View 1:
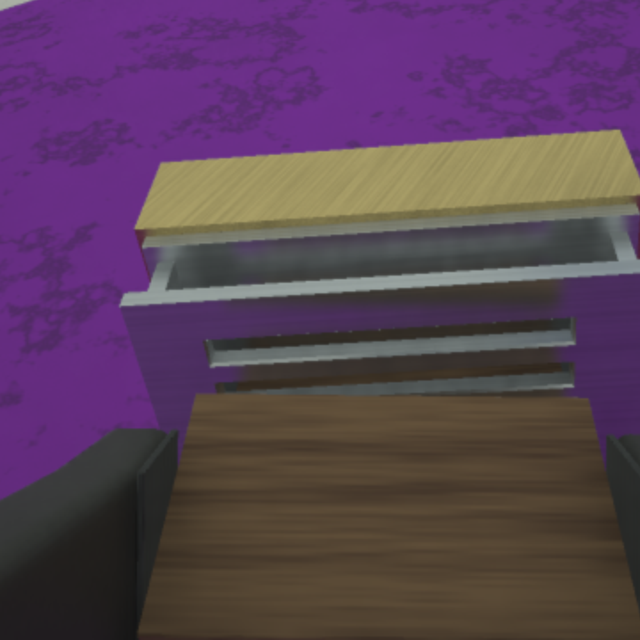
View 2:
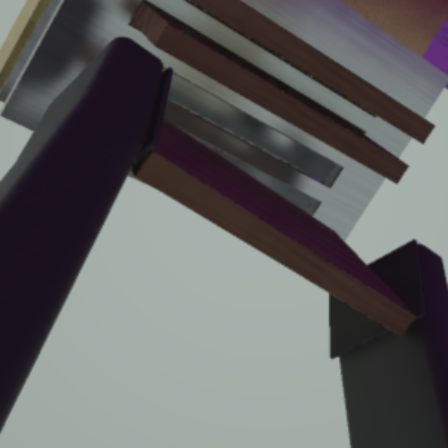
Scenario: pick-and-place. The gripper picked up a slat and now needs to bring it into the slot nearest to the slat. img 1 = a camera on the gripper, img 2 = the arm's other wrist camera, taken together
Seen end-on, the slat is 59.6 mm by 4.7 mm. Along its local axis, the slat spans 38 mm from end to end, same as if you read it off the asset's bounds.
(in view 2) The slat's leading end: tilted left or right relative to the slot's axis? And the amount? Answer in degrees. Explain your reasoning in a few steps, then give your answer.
Leading end at (227, 173)
30 mm back along its center line: (275, 234)
If it were straight, that would be at (275, 234)
The difference has a component of 0.0 px left
At about 5.55 px/mm, that's 0.0 / 5.55 = 0.0 mm
Its back end leans asin(0.0 / 30) = 0° that way
Answer: 0 degrees
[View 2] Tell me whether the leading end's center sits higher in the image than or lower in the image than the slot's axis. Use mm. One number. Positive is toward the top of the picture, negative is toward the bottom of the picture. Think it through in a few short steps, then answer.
Leading end at (227, 173), slot at (210, 159)
Gap along the axis ≈ 12.3 mm
Pushed straight in, it lands at (212, 153)
Its miss has a component of 5.4 px toward the top of the picture
Scale that way ≈ 4.23 px/mm
Offset = 5.4 / 4.23 = 1.3 mm
Answer: 1.3
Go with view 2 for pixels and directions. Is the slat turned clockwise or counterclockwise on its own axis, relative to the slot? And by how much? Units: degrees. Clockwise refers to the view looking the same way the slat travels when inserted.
6 degrees clockwise
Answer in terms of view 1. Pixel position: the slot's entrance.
(389, 342)
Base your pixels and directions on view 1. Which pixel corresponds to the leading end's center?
(392, 405)
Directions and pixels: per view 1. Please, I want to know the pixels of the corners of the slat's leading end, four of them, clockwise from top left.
(196, 392), (588, 396), (584, 418), (199, 413)
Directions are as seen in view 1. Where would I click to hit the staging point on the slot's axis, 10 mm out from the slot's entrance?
(388, 388)
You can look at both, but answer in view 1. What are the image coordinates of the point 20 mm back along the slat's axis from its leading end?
(391, 519)
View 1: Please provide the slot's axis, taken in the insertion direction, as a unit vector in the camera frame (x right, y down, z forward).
[0.01, -0.54, 0.84]
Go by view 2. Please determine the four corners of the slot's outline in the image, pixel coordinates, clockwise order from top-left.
(95, 86), (319, 202), (308, 221), (82, 108)
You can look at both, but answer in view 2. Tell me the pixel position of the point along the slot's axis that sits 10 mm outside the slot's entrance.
(222, 175)
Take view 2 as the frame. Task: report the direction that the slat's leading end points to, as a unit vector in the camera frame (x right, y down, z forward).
[-0.32, -0.35, 0.88]
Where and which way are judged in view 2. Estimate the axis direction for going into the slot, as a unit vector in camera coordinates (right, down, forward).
[-0.32, -0.35, 0.88]
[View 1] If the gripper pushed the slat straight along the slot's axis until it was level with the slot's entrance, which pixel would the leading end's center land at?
(392, 347)
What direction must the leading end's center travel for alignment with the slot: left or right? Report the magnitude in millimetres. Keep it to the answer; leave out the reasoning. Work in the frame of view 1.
0.5 mm left
